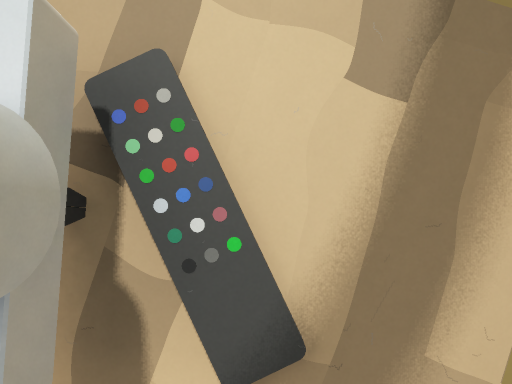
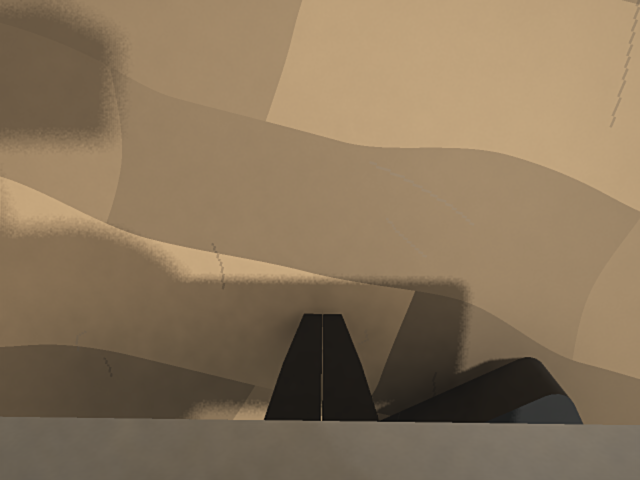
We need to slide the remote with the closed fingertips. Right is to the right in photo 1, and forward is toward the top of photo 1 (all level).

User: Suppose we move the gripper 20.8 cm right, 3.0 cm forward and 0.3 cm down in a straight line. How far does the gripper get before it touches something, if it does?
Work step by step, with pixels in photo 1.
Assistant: Path of the gripper's tip: (70, 206) to (477, 148)
Height above the table: 0.5 cm to 0.2 cm
After 2.5 cm, a finger hits the remote at (130, 186).
Answer: About 2.5 cm
